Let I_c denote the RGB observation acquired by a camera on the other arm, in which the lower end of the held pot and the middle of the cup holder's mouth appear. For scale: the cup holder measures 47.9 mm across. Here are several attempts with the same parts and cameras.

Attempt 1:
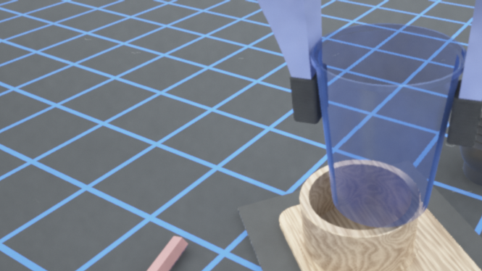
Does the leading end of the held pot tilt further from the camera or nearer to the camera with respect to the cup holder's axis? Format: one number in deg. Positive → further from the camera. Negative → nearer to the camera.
0
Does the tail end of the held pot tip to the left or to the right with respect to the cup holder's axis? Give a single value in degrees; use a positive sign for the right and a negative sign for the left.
0
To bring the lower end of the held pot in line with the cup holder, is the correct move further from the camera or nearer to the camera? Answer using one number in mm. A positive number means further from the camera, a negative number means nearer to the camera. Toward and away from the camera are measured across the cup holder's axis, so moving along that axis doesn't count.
+3.1
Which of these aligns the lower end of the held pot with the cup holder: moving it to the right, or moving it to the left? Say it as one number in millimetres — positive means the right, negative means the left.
-9.4

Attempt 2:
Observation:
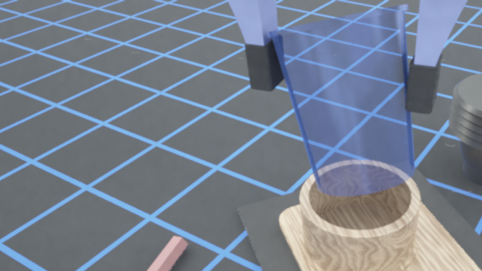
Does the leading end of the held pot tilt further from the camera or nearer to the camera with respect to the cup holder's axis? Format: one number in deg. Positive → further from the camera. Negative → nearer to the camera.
-19
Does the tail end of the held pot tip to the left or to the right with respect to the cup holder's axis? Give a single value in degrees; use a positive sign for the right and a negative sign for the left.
-11
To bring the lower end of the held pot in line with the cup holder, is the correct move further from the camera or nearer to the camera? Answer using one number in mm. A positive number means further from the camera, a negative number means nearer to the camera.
+0.8
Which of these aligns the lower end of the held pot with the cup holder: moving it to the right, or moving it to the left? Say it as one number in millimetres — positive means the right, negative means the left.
-2.5

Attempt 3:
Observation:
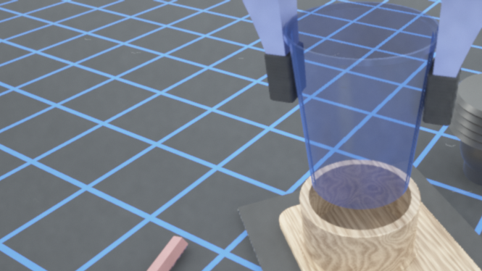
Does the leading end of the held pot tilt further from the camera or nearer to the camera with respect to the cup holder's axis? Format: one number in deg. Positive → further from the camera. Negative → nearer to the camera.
0
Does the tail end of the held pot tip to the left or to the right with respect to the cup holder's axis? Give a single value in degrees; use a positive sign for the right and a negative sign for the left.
0
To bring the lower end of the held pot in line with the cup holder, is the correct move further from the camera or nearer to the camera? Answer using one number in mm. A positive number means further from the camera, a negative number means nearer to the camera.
0.0
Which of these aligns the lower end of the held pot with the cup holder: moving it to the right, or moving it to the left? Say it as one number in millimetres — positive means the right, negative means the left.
0.0
